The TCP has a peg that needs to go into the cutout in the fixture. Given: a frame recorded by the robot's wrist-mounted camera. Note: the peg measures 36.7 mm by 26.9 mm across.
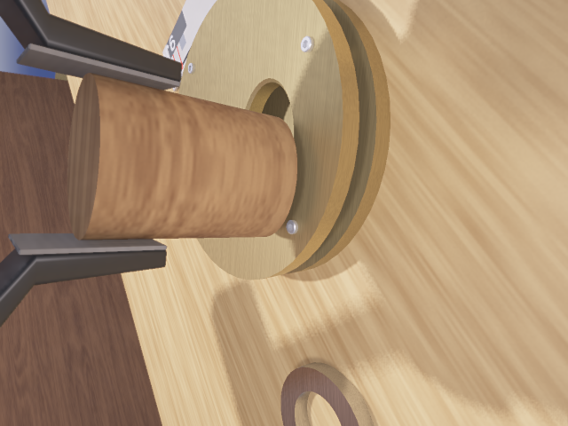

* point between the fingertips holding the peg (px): (158, 165)
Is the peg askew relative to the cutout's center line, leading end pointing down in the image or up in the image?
down
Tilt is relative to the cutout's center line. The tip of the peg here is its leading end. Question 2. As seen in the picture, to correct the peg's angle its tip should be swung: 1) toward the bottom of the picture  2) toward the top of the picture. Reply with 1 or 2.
2
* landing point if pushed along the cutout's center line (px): (279, 177)
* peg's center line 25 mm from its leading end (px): (193, 169)
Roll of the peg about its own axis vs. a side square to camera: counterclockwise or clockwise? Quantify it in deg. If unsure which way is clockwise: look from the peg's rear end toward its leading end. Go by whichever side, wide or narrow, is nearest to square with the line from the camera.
0°
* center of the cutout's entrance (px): (264, 140)
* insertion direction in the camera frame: [0.78, -0.05, 0.63]
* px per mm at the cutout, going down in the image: 3.1
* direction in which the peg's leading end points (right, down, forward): [0.76, 0.03, 0.65]
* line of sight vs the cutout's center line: 54°
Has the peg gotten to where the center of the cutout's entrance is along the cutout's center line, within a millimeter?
no
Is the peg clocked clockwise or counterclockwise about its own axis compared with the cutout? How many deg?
counterclockwise, 3°
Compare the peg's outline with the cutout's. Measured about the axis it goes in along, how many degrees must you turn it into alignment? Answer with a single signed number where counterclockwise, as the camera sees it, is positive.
-3 degrees
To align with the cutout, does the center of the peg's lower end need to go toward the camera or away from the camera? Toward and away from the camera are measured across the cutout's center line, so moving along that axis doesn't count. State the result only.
away
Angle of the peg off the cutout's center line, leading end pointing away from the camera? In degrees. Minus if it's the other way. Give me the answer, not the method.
1
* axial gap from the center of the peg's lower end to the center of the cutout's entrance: 4.8 mm
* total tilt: 5°
